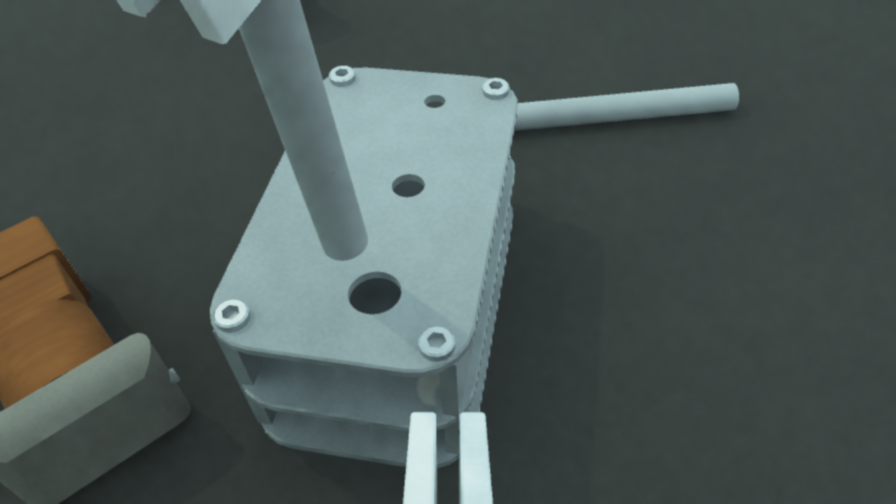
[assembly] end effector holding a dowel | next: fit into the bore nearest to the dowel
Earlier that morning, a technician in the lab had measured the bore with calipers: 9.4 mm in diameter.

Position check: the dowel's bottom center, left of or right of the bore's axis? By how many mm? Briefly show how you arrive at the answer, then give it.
Bottom at [345, 241], bore at [374, 292]
Gap along the axis ≈ 11.0 mm
Pushed straight in, it lands at [354, 282]
Its miss has a component of 18.2 px left
Scale that way ≈ 5.73 px/mm
Offset = 18.2 / 5.73 = 3.2 mm
=> 3.2 mm left
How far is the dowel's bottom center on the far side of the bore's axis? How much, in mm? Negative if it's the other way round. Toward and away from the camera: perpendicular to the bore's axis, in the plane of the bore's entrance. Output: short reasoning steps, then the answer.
Bottom at [345, 241], bore at [374, 292]
Gap along the axis ≈ 11.0 mm
Pushed straight in, it lands at [354, 282]
Its miss has a component of 13.7 px away from the camera
Scale that way ≈ 4.44 px/mm
Offset = 13.7 / 4.44 = 3.1 mm
=> 3.1
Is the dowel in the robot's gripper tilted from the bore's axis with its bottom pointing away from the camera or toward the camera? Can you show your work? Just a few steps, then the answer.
If it were straight, the dowel would be seen about 43° from end-on
It's seen about 39° from end-on
Its top leans 43 - 39 = 4° toward the camera, so its bottom points away from the camera
=> away
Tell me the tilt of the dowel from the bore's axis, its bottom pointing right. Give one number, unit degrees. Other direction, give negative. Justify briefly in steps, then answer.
Bottom at [345, 241]
30 mm back along its center line: [300, 107]
If it were straight, that would be at [312, 94]
The difference has a component of 14.7 px left
At about 7.59 px/mm, that's 14.7 / 7.59 = 1.9 mm
Its top leans asin(1.9 / 30) = 4° that way, so its bottom points right
=> 4
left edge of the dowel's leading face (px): [322, 247]
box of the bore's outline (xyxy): [348, 271, 401, 314]
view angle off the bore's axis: 38 degrees
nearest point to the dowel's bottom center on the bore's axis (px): [367, 251]
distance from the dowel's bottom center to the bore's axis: 4.4 mm
